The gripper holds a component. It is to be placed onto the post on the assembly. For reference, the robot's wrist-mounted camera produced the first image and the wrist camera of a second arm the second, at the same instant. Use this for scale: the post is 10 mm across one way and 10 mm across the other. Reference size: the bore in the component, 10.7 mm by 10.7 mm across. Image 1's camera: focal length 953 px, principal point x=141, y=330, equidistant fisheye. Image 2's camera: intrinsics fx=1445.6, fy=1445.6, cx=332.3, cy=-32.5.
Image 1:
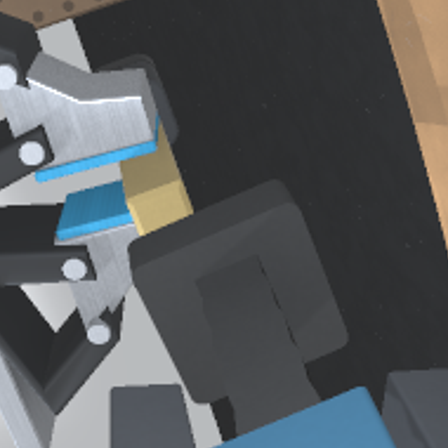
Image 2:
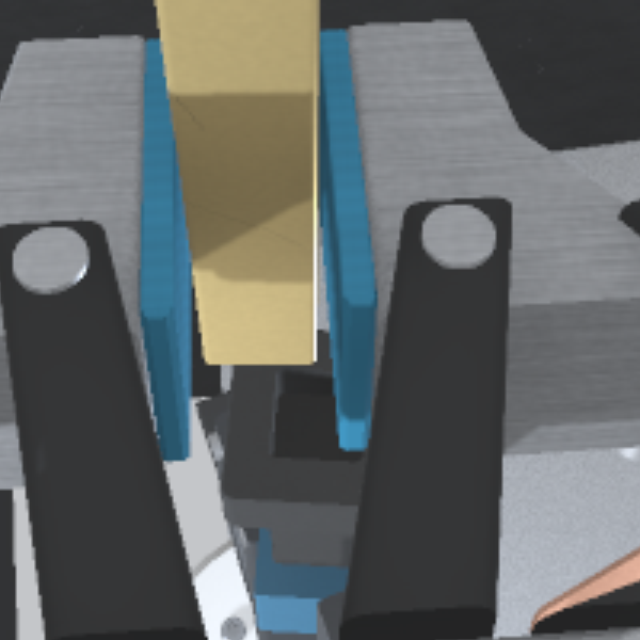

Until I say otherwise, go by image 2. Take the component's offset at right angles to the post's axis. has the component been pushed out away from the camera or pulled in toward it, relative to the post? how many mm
pushed out away from the camera, 6.8 mm

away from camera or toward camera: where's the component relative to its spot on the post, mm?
away from camera, 6.8 mm

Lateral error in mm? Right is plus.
5.6 mm
